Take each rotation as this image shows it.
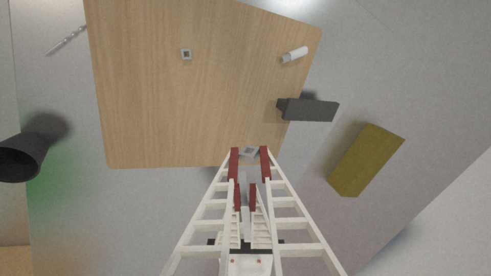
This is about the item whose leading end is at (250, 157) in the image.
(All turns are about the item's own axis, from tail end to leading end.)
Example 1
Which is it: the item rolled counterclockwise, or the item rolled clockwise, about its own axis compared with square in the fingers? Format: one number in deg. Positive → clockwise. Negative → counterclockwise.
+25
